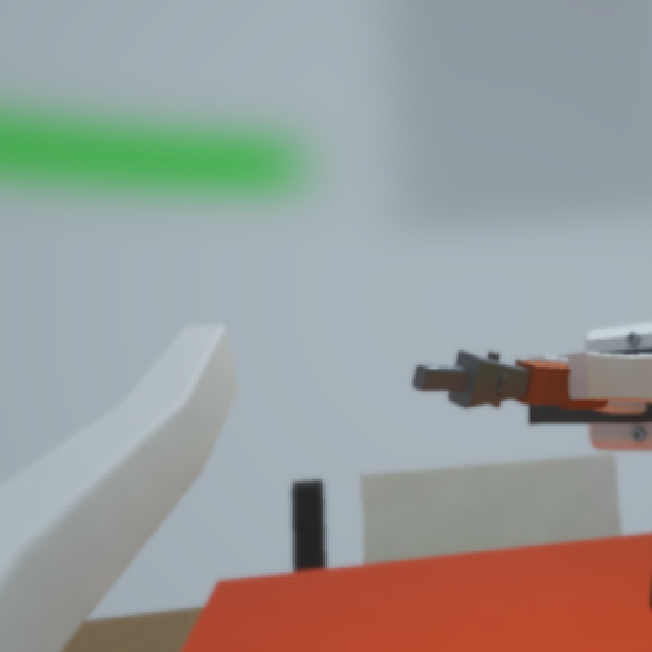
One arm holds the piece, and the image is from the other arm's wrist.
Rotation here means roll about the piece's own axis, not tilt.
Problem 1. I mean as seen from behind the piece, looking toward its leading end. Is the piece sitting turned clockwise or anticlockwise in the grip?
Anticlockwise
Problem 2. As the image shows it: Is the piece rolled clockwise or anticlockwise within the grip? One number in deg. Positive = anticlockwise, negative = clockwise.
-20
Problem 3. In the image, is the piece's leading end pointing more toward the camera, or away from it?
Toward
